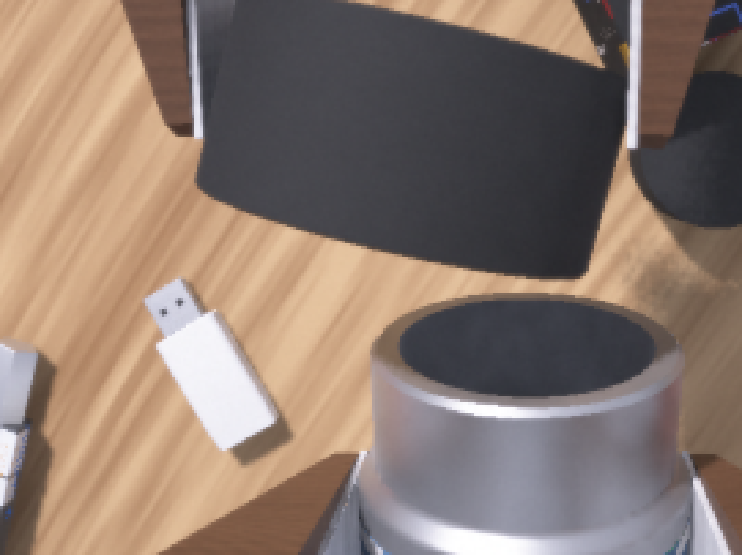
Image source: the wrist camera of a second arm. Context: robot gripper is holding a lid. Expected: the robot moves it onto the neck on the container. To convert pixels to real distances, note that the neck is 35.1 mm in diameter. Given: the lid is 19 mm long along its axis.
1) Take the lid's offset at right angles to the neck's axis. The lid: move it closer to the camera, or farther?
Farther

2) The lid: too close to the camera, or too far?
Too close

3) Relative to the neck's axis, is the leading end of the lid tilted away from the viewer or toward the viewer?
Toward

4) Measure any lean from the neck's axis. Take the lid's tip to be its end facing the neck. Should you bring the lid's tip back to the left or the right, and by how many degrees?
The right, 14°

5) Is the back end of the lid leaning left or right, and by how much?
Right, 14°

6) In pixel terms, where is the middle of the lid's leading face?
[391, 224]

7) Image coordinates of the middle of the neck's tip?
[527, 342]

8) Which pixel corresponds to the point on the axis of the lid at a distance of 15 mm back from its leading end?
[427, 76]

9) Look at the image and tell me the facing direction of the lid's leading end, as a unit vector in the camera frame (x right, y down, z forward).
[-0.25, 0.95, 0.20]

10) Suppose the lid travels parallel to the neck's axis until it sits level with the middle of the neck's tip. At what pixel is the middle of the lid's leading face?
[396, 376]

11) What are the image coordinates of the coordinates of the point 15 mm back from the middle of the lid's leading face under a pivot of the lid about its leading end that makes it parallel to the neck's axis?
[388, 73]
